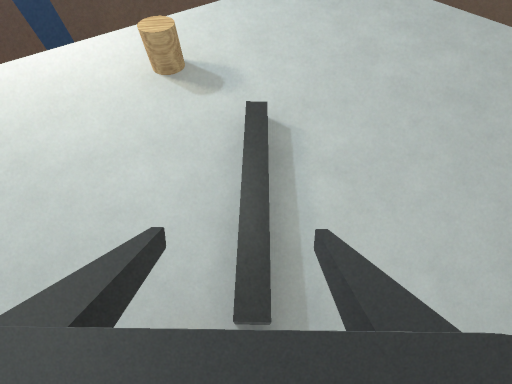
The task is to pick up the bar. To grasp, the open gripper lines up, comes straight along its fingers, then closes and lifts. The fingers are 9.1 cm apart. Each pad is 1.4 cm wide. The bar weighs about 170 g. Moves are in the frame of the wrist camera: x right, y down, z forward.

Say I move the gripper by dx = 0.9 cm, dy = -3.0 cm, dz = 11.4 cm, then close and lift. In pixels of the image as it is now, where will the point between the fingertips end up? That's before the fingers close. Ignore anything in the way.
(255, 189)

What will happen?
It's held firmly, and lifts cleanly.

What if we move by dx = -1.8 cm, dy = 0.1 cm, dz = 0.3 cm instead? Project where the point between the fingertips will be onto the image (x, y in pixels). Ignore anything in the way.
(210, 238)

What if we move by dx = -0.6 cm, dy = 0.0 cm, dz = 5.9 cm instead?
(238, 224)

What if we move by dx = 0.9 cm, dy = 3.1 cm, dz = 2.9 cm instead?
(254, 273)

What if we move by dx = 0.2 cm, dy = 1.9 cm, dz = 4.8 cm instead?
(246, 249)
